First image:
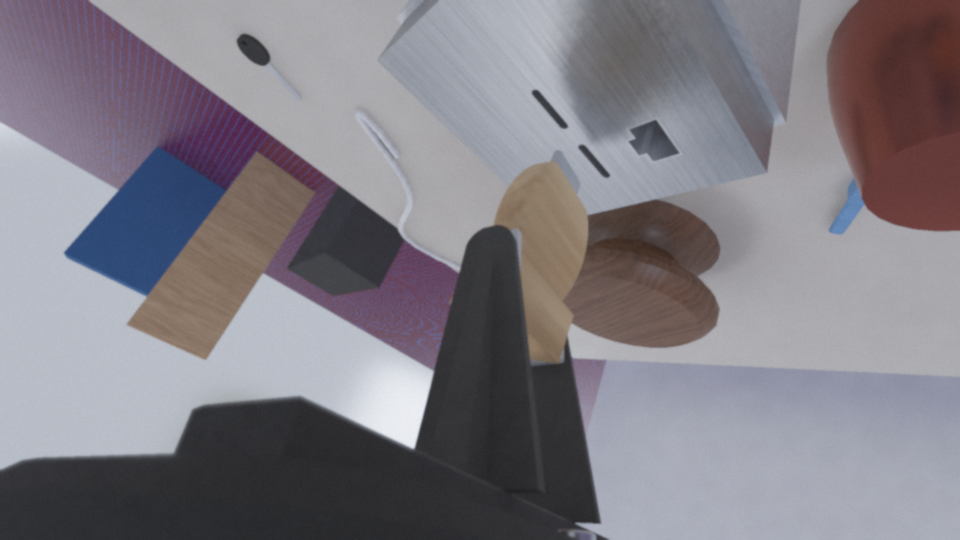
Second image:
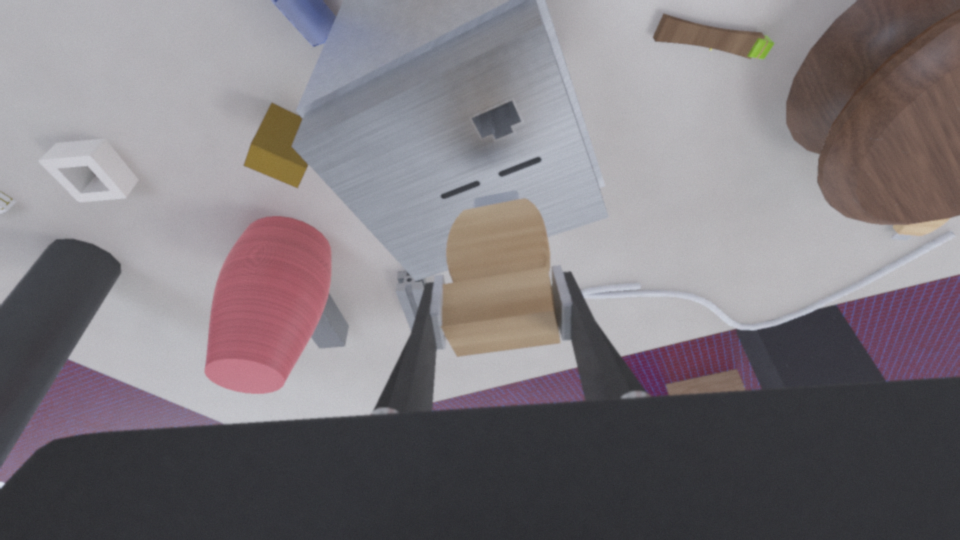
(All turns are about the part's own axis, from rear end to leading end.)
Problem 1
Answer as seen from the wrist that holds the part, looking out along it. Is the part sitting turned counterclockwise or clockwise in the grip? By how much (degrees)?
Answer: 9.5° counterclockwise

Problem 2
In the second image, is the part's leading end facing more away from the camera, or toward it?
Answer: Away

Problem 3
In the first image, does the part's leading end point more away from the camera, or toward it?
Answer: Away

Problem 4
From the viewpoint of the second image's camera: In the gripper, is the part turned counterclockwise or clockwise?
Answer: Counterclockwise

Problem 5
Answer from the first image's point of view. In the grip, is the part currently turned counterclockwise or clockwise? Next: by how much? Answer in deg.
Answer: 9.5° counterclockwise
